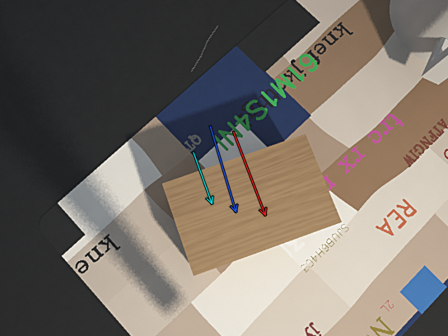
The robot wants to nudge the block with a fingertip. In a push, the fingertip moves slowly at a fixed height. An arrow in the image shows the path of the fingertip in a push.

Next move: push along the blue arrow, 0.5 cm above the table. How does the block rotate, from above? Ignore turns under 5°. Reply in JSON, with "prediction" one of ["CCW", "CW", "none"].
{"prediction": "CCW"}
